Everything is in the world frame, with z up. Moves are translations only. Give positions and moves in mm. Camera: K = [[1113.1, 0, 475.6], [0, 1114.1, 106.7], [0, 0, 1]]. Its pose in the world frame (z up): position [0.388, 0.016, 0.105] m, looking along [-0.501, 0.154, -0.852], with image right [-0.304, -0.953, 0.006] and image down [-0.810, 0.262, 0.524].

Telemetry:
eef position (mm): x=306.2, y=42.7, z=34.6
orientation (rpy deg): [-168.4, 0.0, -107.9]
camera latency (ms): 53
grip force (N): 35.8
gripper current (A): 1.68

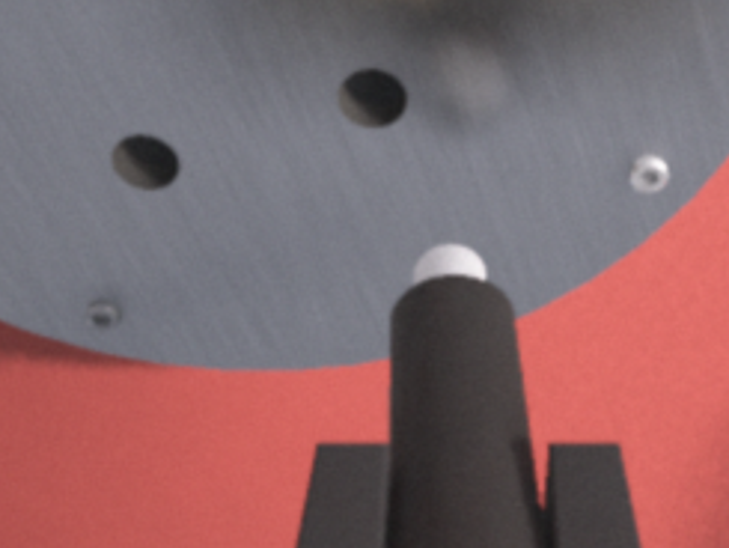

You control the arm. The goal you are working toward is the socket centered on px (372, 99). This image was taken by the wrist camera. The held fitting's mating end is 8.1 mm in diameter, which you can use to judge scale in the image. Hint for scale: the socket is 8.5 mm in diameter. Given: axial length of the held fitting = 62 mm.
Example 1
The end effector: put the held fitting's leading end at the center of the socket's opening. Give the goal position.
x=320.8, y=48.2, z=16.3
